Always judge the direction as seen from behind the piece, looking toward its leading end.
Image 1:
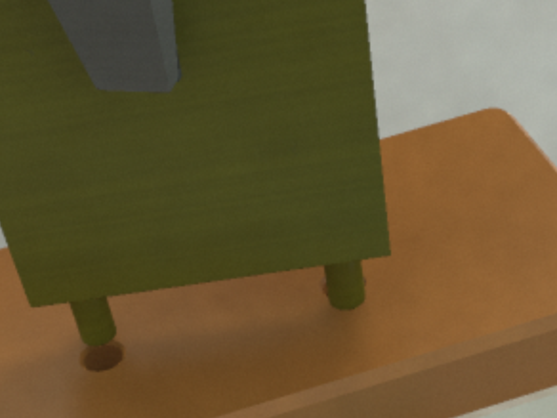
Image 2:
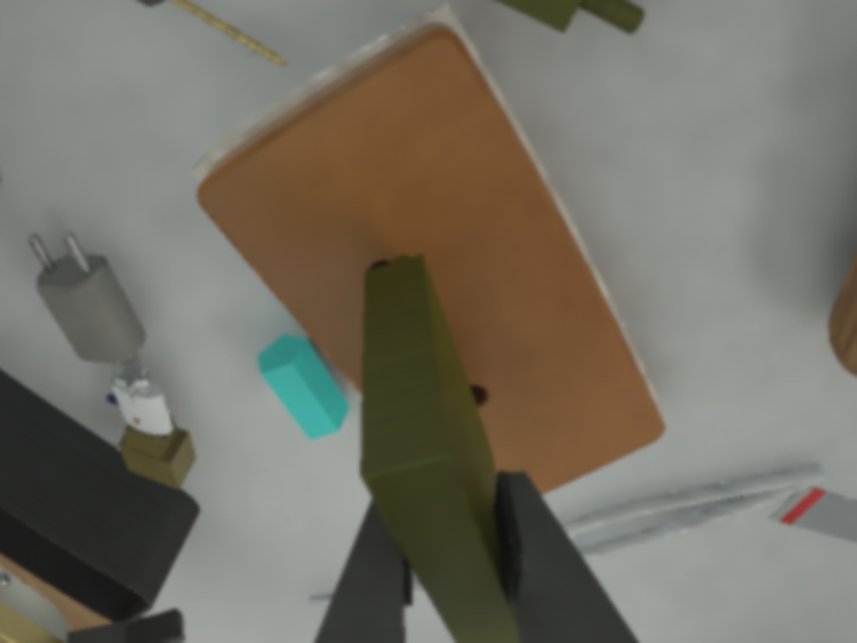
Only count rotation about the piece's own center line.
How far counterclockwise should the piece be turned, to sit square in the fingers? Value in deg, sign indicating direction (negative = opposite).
-18
